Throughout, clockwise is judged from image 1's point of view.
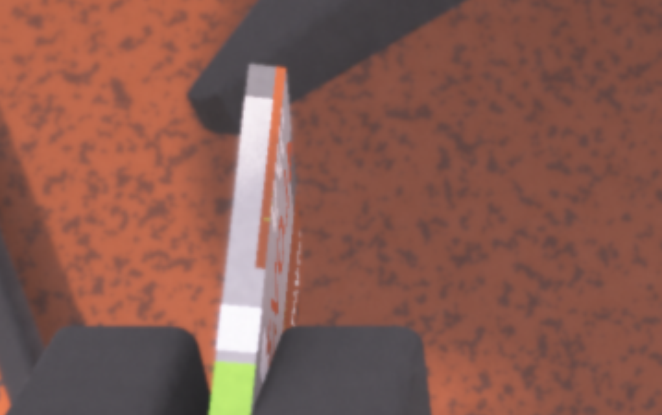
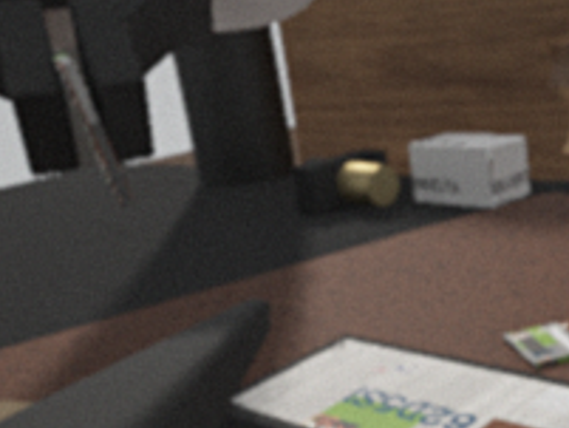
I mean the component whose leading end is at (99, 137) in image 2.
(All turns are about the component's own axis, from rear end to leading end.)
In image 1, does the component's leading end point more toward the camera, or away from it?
Away
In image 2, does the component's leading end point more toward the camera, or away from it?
Toward
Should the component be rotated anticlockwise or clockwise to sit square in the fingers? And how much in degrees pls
Anticlockwise, 11°
